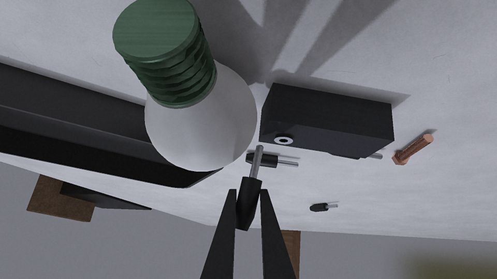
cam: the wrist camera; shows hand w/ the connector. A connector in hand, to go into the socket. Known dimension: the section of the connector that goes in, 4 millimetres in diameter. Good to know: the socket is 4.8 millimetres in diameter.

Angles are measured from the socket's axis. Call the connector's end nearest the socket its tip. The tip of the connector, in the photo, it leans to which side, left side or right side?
right
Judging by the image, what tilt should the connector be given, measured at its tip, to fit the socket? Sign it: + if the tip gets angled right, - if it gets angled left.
-8°
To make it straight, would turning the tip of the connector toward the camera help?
No
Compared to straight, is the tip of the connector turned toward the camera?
Yes
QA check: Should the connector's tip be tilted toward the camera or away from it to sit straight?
The tip should be tilted 7° away from the camera.
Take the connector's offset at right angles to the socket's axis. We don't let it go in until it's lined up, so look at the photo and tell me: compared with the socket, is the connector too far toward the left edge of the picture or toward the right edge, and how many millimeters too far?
Toward the left edge, 11.8 mm
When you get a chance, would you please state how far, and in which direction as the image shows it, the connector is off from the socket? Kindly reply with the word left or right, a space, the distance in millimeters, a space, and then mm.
left 11.8 mm
